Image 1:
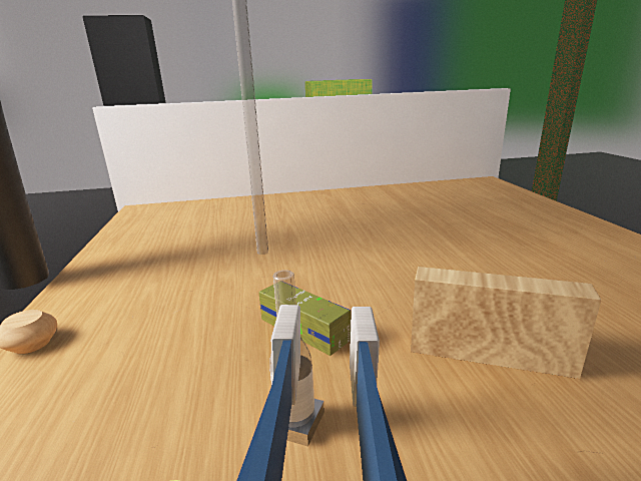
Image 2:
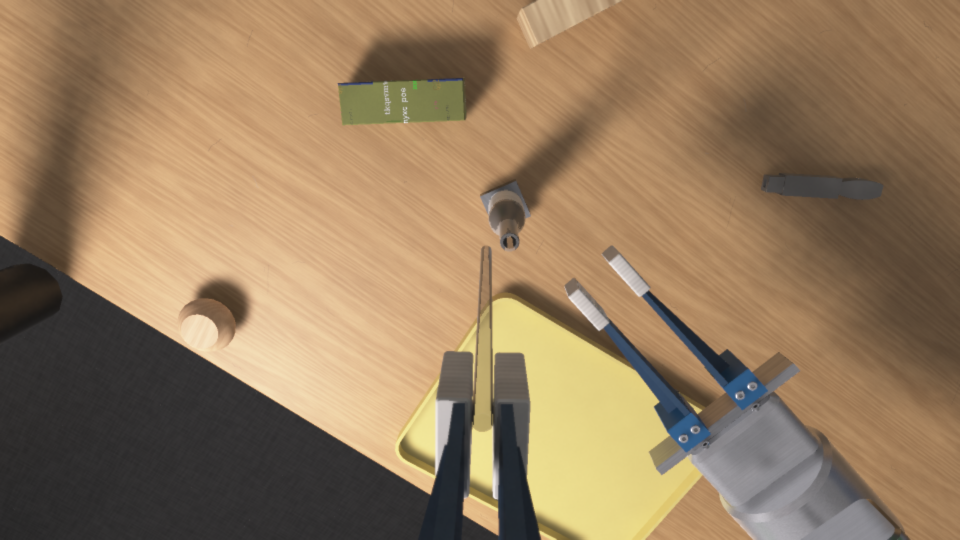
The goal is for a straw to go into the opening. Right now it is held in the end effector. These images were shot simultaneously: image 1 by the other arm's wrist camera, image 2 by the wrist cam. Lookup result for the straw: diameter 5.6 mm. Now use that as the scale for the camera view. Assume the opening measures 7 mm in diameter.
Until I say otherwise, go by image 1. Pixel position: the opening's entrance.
(283, 274)
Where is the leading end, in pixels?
(263, 252)
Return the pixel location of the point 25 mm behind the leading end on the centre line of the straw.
(258, 203)
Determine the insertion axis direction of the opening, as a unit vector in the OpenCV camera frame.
[0.03, 0.92, 0.40]
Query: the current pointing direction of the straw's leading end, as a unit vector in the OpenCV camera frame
[0.03, 0.92, 0.39]
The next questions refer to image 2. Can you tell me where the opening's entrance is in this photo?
(509, 242)
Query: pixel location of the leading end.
(486, 250)
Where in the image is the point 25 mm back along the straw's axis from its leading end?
(485, 265)
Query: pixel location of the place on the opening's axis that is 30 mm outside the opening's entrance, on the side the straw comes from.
(511, 259)
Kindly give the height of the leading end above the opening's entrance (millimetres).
8.9
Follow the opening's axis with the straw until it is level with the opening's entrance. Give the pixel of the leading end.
(486, 245)
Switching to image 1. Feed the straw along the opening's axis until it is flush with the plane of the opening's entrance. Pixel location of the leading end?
(264, 268)
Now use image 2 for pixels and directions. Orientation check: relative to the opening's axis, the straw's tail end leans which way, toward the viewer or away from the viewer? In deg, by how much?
0.6 deg toward
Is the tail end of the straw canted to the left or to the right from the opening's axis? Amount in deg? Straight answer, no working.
0.0 deg
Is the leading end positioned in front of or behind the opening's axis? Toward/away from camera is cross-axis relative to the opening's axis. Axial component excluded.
Behind
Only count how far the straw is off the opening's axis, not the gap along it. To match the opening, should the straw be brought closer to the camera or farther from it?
Closer
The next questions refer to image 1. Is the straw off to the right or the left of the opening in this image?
The left
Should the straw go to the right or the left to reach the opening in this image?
The right
